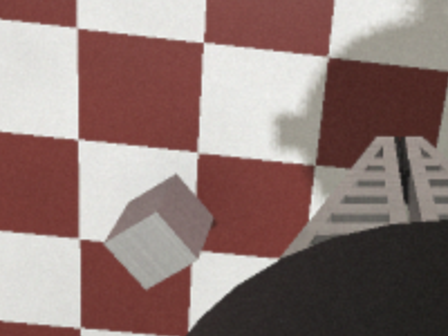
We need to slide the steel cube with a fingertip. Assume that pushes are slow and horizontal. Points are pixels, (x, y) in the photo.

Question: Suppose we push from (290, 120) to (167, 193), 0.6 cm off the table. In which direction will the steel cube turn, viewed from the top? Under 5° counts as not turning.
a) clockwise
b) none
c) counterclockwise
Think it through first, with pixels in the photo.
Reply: In the photo, it goes mostly left.
The center of mass is at (161, 229). Projected to the push's height, it's at (165, 221).
The push's line passes above the center of mass.
Pushing left, above the center of mass, turns it counterclockwise.
Answer: c
